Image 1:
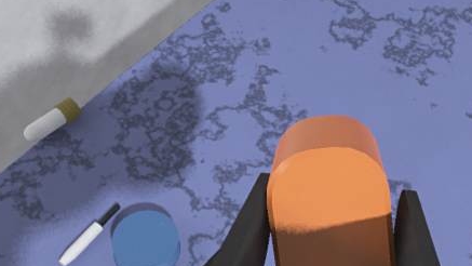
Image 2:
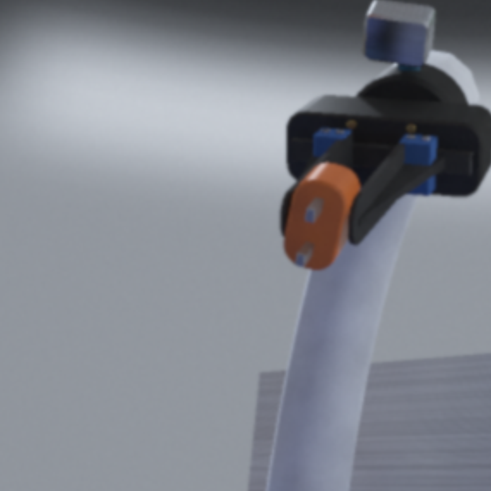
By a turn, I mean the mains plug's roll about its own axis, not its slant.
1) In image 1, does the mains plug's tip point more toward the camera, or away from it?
away

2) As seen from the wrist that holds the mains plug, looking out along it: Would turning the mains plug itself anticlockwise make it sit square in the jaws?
no
